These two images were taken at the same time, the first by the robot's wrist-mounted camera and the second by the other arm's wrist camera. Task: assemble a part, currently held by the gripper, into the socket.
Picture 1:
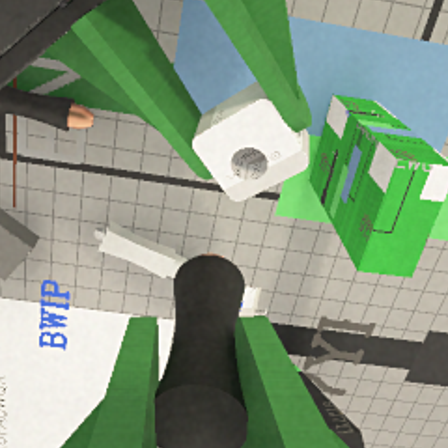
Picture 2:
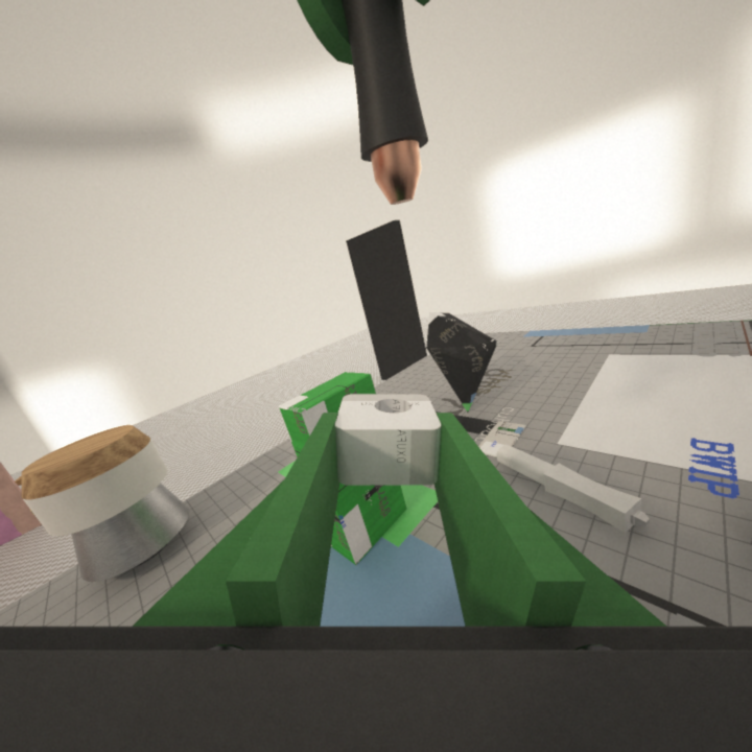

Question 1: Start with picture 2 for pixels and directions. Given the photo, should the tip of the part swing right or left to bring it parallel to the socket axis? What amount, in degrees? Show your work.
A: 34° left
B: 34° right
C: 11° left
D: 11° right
Tip at (401, 201)
30 mm back along its center line: (375, 23)
If it were straight, that would be at (405, 32)
The difference has a component of 29.5 px left
At about 5.17 px/mm, that's 29.5 / 5.17 = 5.7 mm
Its back end leans asin(5.7 / 30) = 11° that way, so its tip points right
So: C
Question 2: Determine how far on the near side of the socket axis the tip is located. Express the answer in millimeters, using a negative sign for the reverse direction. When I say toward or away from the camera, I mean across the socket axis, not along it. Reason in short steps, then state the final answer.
Picture 2: tip at (401, 201), socket at (393, 405)
Picture 1: tip at (210, 263), socket at (249, 164)
Let g be the gap along the axis, d the offset away from picture 2's camera, and s the offset to the right in picture 2
s ≈ 1.3 mm
In picture 2 it looks 46.1 mm out along the axis: 0.93 g + 0.37 d = 46.1
In picture 1 it looks -4.6 mm across the axis (right is positive): 0.6 d - 0.8 s = -4.6
Solving: g = 51.9 mm, d = -5.9 mm
So: 5.9
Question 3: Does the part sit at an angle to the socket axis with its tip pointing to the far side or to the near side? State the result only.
far side
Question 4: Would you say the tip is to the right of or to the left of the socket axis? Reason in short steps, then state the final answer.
Tip at (401, 201), socket at (393, 405)
Gap along the axis ≈ 52.1 mm
Pushed straight in, it lands at (397, 413)
Its miss has a component of 4.5 px right
Scale that way ≈ 3.51 px/mm
Offset = 4.5 / 3.51 = 1.3 mm
So: right
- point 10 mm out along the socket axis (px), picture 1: (246, 182)
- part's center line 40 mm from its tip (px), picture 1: (200, 385)
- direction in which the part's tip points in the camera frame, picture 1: [0.08, -0.47, 0.88]
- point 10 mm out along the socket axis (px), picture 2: (393, 372)
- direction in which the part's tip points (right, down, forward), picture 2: [0.20, 0.90, 0.39]
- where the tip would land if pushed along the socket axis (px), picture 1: (235, 149)
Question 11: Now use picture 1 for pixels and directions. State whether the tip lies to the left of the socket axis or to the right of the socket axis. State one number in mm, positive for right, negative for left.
-4.7
